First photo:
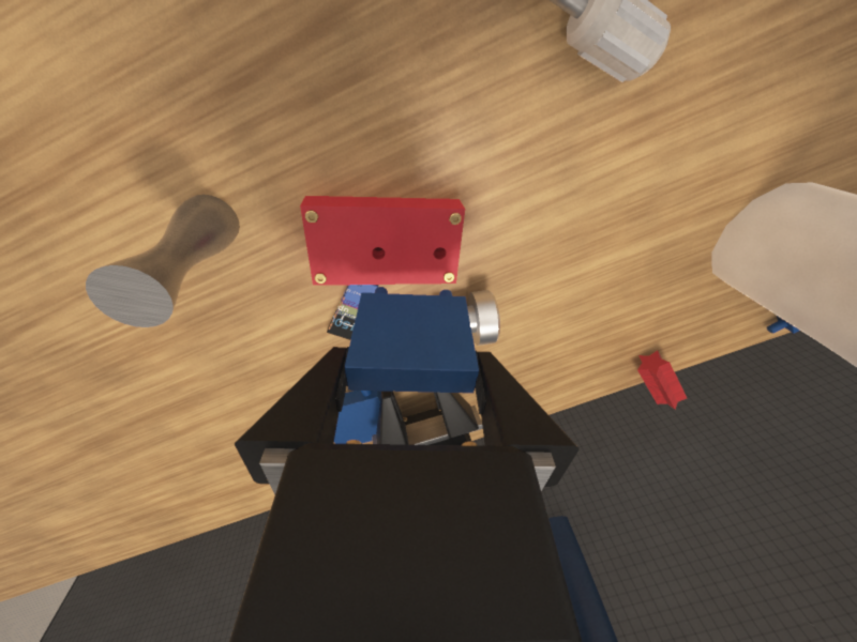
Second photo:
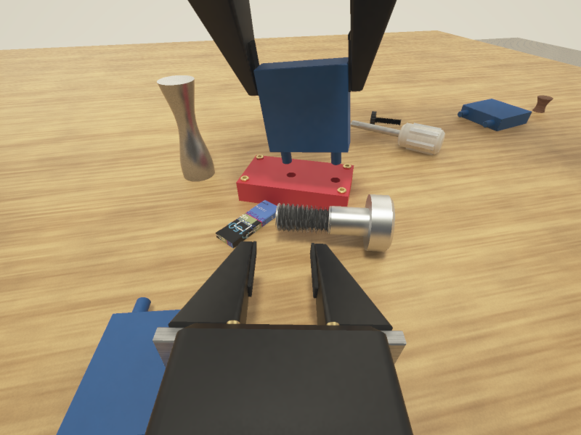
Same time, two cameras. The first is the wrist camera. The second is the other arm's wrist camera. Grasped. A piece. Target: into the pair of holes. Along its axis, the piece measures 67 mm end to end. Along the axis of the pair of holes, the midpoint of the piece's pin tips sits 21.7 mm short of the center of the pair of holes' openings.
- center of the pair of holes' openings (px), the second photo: (313, 177)

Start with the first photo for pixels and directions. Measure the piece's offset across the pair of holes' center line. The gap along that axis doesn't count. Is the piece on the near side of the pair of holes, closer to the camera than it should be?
No

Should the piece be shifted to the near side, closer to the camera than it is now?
Yes
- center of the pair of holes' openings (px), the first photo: (409, 253)
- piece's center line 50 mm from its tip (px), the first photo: (412, 352)
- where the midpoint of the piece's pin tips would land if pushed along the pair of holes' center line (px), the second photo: (310, 187)
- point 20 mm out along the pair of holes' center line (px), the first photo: (412, 268)

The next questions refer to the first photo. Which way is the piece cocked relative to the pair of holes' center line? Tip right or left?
right

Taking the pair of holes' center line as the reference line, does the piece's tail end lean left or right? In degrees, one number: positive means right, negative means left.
-6

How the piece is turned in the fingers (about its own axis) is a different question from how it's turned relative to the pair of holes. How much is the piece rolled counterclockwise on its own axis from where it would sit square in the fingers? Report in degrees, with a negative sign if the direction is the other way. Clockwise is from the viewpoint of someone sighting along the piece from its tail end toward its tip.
0
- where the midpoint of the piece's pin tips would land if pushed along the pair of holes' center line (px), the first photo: (410, 274)
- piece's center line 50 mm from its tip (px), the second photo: (304, 93)

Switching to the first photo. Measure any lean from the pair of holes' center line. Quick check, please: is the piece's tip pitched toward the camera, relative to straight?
Yes

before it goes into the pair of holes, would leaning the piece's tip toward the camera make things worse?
yes
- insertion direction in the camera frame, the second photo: [0.01, 0.77, 0.64]
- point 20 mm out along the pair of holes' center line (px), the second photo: (313, 155)
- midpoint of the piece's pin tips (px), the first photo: (413, 292)
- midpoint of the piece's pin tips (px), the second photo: (311, 162)
